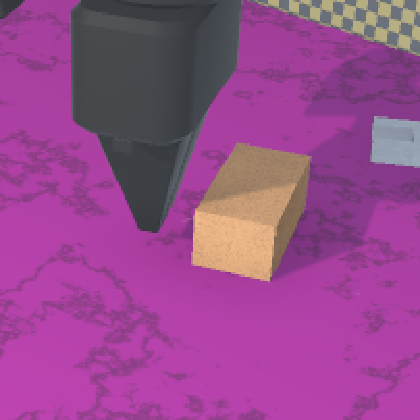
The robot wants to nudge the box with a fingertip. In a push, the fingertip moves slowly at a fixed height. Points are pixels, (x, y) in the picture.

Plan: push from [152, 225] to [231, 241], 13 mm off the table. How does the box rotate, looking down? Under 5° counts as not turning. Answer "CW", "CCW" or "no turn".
CCW
